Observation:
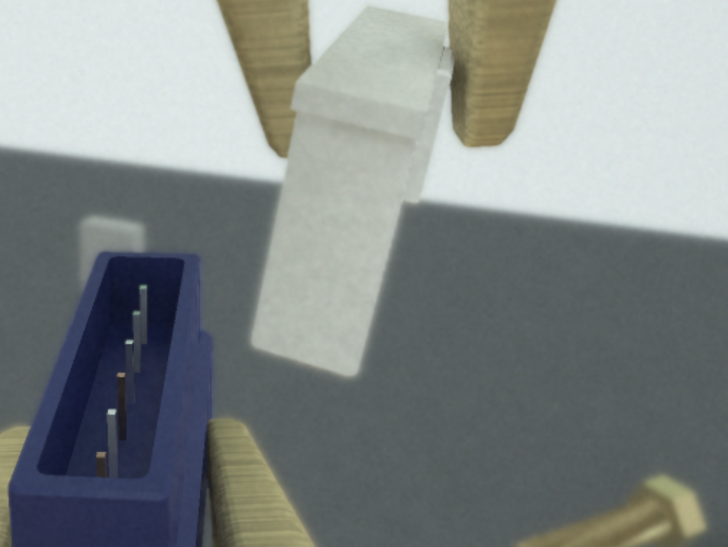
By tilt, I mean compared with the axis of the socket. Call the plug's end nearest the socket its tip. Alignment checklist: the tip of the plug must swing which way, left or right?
right
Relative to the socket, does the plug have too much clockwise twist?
Yes.
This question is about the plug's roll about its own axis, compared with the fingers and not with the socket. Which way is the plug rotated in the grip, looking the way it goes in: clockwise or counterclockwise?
clockwise
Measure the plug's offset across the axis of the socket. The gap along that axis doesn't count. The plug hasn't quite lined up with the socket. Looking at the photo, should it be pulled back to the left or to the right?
It should be pulled back to the left.
